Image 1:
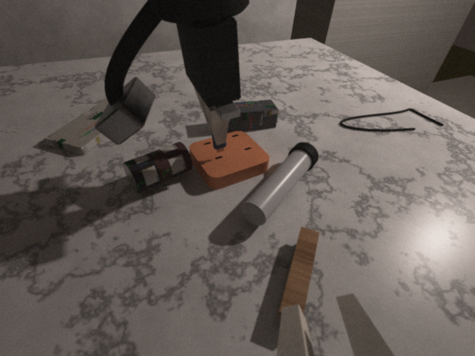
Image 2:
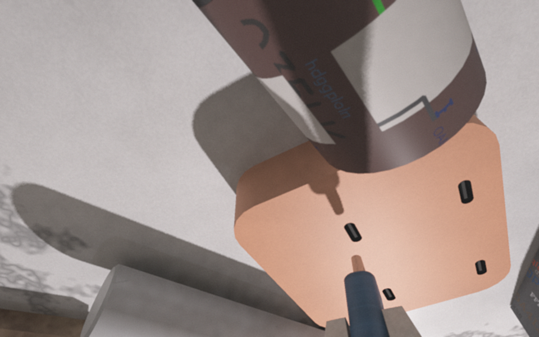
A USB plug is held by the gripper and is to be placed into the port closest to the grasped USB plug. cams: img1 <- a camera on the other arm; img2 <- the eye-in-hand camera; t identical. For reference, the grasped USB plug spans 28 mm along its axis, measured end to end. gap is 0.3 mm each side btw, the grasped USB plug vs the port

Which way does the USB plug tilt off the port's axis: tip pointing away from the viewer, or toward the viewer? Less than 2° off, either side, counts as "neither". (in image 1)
Away
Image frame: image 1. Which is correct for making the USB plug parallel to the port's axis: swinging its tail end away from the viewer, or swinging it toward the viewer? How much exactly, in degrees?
6.7° away
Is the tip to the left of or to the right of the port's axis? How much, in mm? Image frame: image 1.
1.8 mm right
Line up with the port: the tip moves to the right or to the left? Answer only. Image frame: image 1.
Left
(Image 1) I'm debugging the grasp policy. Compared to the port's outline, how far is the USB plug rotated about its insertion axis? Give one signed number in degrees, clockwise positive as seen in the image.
7.1°
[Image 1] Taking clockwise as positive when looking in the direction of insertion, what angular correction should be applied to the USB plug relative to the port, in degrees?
-7.1°
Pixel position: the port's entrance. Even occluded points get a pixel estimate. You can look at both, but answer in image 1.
(218, 157)
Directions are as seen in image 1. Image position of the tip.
(220, 151)
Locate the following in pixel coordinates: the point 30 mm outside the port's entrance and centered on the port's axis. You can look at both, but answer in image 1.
(218, 134)
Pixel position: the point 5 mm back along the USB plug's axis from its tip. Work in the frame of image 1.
(220, 147)
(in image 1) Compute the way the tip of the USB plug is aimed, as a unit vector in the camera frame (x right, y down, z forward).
[0.03, 0.66, 0.75]
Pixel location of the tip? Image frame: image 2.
(358, 264)
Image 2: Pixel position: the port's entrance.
(353, 232)
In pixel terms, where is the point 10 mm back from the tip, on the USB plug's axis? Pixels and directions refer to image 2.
(364, 299)
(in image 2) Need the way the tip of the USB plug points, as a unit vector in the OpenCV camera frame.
[0.08, -0.56, 0.82]
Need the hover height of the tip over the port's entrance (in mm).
9.1
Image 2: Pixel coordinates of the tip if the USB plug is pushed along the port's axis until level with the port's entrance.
(350, 237)
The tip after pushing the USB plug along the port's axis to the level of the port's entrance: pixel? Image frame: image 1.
(220, 157)
